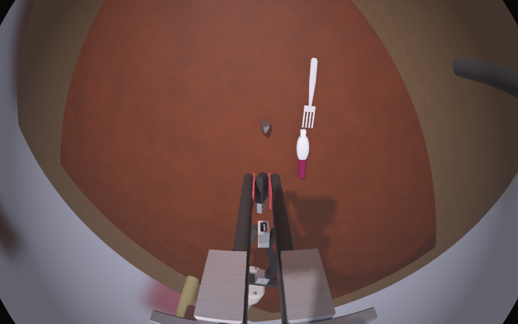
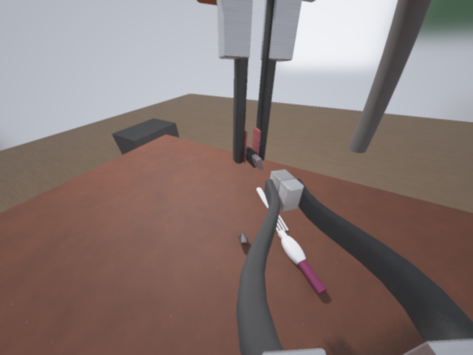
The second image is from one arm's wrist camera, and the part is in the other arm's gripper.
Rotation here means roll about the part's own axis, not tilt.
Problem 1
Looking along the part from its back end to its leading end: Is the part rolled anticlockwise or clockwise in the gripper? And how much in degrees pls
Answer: clockwise, 22°
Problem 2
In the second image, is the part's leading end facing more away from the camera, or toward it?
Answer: toward
